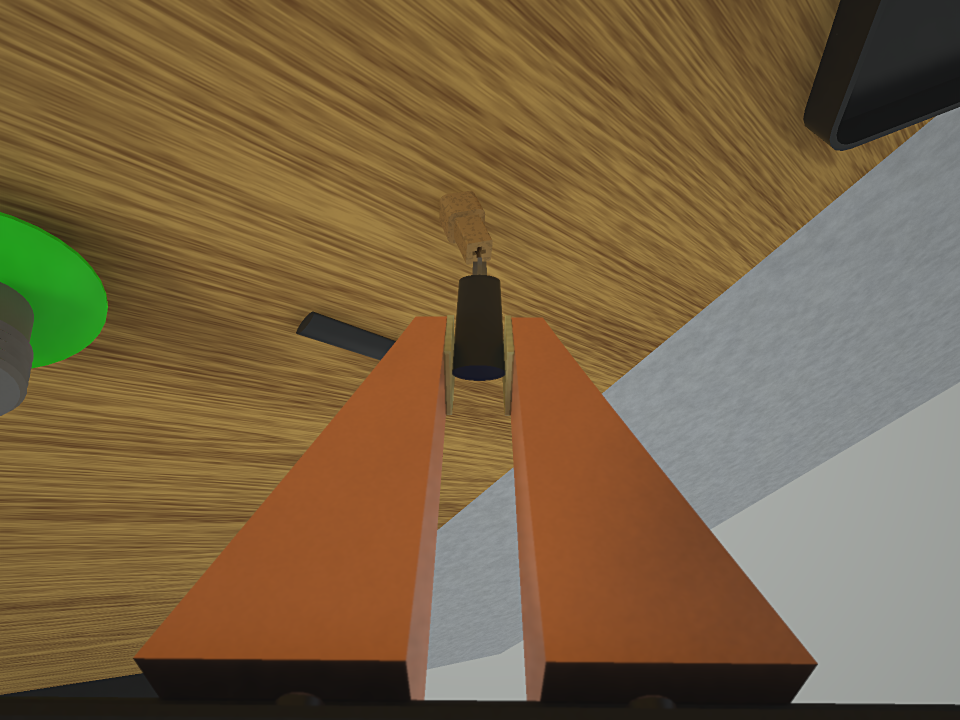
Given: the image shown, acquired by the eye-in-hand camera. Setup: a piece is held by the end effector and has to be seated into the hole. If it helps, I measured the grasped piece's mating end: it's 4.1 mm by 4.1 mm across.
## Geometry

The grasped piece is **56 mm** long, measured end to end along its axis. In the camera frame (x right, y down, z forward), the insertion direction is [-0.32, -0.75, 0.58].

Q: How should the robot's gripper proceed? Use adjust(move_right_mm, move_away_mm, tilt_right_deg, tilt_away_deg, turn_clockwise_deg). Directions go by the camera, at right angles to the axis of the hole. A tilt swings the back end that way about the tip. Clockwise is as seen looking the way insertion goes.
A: adjust(1.3, 0.5, 11, 23, 0)
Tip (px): (479, 263)
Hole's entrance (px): (479, 252)
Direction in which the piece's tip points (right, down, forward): [0.00, -0.57, 0.82]
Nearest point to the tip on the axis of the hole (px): (484, 262)
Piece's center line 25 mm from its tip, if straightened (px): (508, 322)
